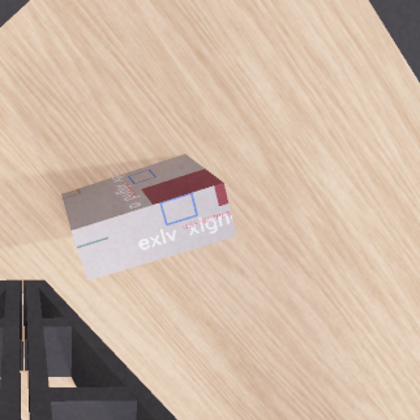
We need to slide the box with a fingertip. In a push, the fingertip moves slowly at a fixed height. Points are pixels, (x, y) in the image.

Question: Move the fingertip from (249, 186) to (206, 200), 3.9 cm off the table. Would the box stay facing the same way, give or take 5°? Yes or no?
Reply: Yes
